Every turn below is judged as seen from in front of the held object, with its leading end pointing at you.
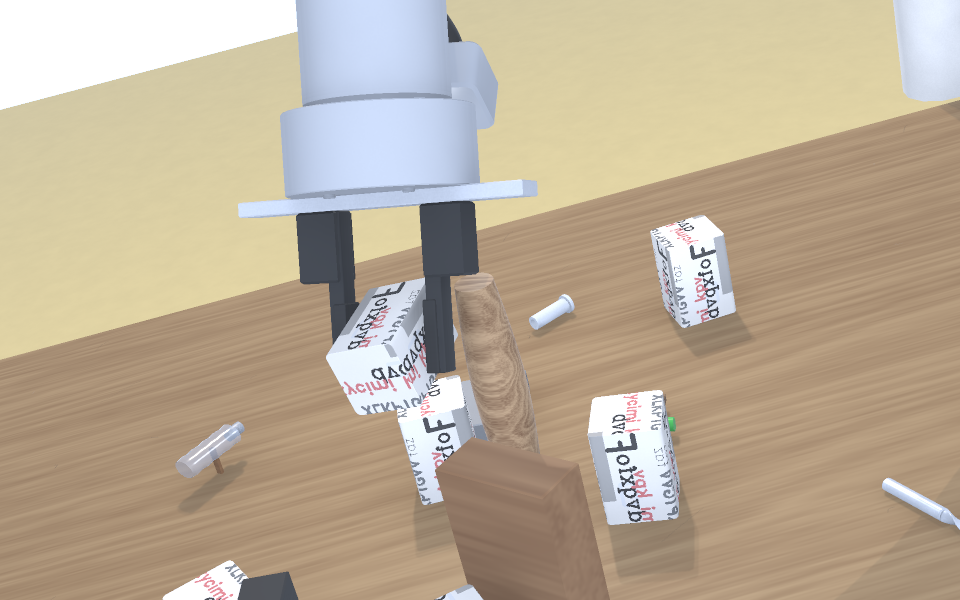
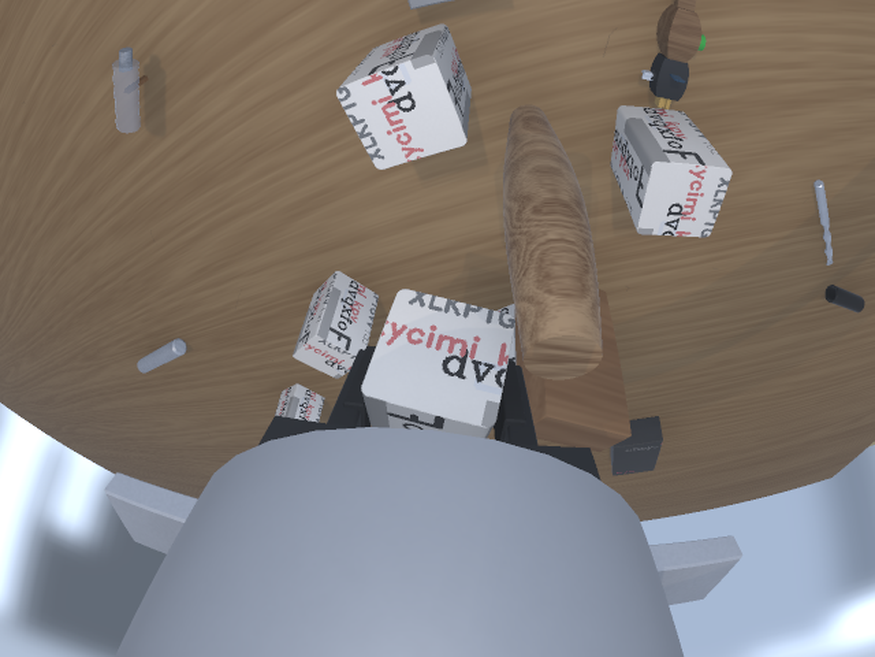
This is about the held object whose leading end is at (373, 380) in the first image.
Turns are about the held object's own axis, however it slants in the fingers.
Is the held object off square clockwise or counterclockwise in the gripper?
Counterclockwise

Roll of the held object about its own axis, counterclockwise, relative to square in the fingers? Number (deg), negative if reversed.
9
